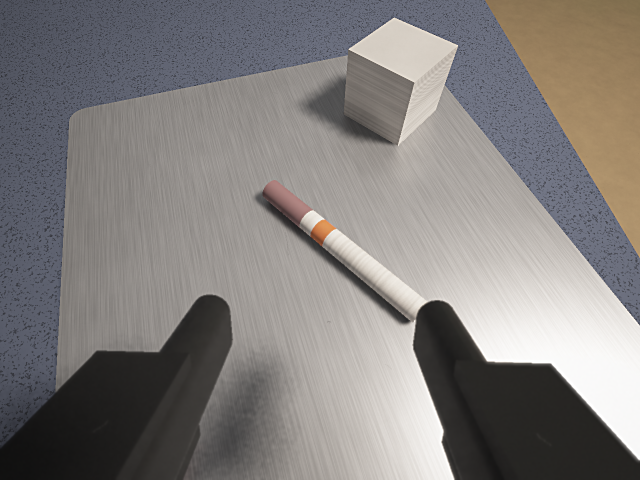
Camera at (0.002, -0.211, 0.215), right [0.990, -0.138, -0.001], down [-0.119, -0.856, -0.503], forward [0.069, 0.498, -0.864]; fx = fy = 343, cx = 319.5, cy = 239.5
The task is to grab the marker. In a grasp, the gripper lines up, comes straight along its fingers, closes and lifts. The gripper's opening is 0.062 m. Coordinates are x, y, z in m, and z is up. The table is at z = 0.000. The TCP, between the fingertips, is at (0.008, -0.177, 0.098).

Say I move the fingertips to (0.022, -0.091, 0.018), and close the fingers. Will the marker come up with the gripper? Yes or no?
No

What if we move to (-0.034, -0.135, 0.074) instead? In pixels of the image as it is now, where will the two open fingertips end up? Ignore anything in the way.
(151, 261) and (286, 264)

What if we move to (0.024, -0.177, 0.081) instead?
(285, 330) and (443, 334)

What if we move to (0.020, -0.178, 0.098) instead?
(269, 319) and (448, 323)

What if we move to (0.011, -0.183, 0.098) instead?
(243, 338) and (428, 343)
